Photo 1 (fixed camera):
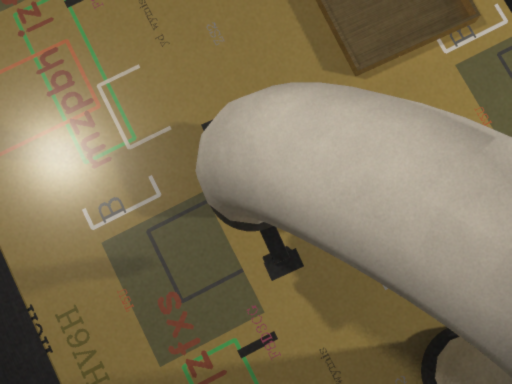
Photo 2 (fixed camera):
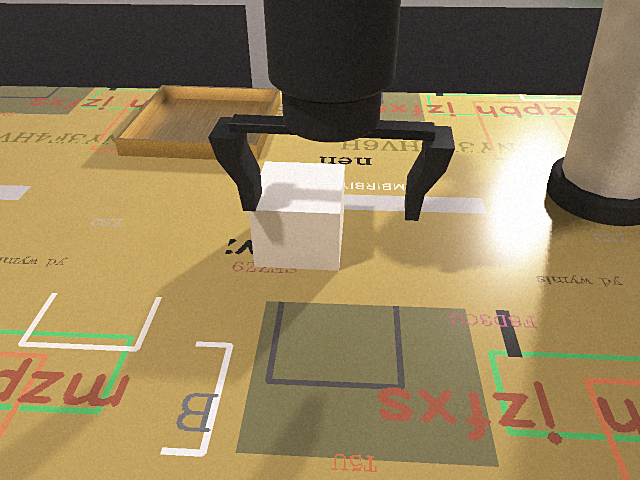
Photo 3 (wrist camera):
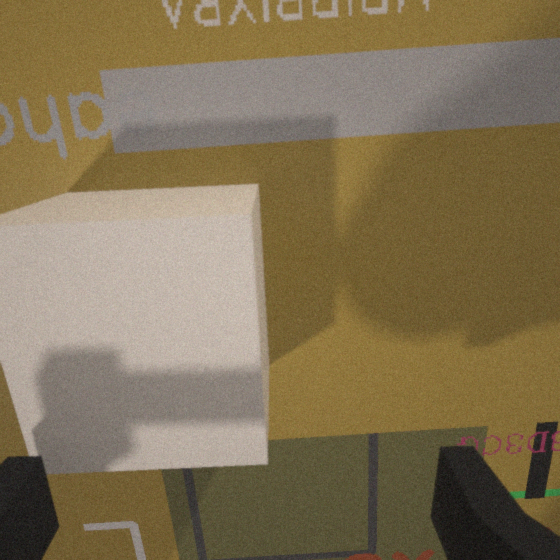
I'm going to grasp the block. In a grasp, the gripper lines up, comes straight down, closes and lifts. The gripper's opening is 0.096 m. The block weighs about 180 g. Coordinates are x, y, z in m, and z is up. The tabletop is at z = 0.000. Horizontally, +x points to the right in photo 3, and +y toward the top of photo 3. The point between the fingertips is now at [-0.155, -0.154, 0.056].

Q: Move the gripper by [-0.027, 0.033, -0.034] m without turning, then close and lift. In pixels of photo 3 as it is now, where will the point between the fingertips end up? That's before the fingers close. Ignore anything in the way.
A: [156, 313]

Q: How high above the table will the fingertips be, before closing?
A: 0.022 m

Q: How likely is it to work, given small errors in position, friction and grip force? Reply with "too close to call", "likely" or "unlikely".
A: likely

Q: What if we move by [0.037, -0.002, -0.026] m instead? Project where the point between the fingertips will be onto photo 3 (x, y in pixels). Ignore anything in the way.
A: [367, 423]

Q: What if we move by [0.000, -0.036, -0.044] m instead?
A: [253, 470]

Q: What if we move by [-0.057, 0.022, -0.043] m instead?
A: [72, 332]

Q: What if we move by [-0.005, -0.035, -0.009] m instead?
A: [230, 554]

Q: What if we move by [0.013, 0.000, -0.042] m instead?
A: [290, 389]

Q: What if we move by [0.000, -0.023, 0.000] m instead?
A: [246, 553]

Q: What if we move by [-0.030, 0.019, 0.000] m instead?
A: [111, 426]

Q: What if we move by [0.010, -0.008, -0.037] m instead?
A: [279, 418]
